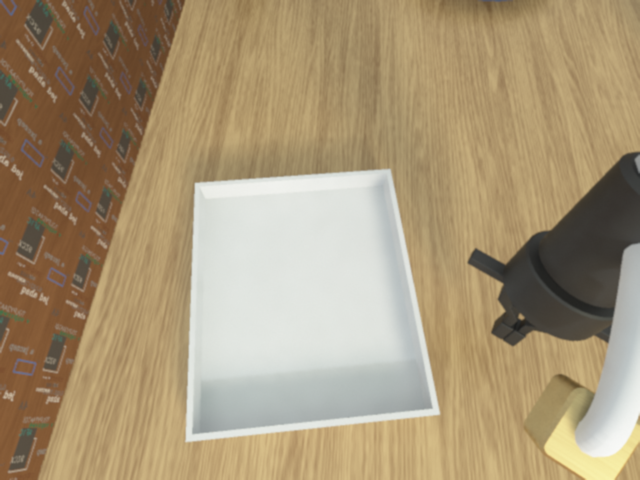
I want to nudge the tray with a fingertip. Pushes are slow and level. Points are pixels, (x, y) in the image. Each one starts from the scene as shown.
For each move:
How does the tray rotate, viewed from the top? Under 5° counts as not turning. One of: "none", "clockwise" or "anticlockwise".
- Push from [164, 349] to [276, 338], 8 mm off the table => anticlockwise
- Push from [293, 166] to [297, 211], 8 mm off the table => none
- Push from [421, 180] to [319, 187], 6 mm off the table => anticlockwise
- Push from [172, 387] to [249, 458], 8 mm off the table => anticlockwise
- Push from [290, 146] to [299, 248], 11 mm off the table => none
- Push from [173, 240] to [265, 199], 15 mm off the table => clockwise
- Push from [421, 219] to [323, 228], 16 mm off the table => anticlockwise
